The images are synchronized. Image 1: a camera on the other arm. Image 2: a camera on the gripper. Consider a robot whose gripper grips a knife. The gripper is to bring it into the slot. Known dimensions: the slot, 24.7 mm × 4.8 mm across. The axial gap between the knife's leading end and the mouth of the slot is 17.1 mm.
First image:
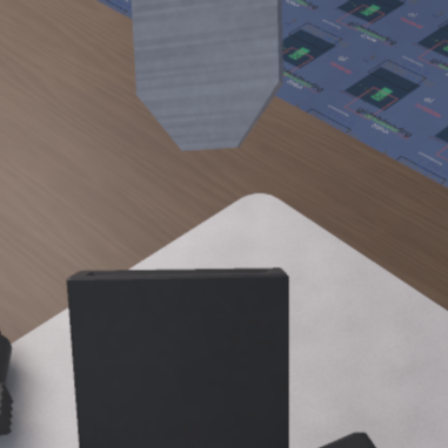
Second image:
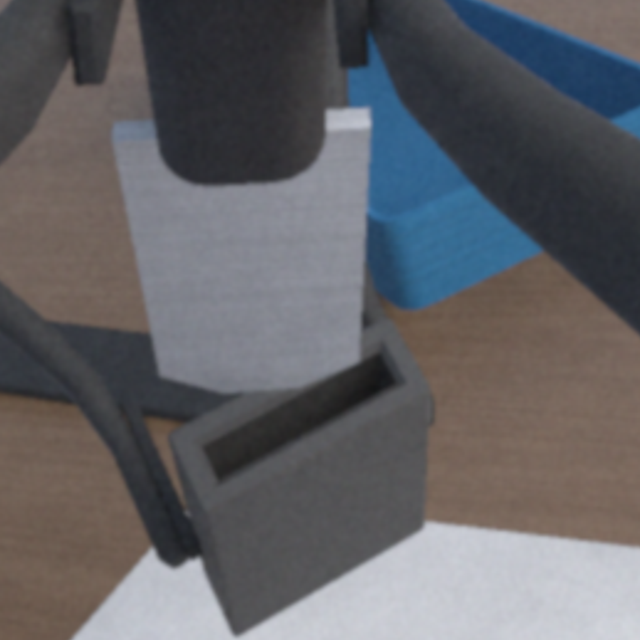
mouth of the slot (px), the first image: (179, 272)
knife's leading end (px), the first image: (210, 149)
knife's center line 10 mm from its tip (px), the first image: (207, 74)
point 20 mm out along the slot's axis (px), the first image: (174, 127)
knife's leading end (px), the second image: (261, 386)
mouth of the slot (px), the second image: (300, 411)
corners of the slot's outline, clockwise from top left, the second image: (200, 443), (379, 348), (397, 380), (217, 478)
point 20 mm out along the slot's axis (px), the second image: (293, 345)
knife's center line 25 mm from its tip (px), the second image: (255, 299)
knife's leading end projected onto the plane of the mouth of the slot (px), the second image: (269, 441)
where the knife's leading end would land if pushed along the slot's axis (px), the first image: (213, 270)
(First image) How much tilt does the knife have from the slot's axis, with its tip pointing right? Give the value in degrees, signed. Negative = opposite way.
0.6
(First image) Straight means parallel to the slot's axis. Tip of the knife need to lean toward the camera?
No
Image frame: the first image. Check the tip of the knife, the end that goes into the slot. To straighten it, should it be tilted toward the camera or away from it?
Away from it
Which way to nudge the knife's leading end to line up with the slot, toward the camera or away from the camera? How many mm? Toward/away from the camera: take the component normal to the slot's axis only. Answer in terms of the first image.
1.4 mm toward
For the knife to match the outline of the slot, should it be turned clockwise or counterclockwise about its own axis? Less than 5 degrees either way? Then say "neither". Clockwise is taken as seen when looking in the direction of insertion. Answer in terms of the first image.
counterclockwise
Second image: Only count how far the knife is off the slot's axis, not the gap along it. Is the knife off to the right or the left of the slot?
It's off to the left.
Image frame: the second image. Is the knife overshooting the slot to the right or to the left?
left
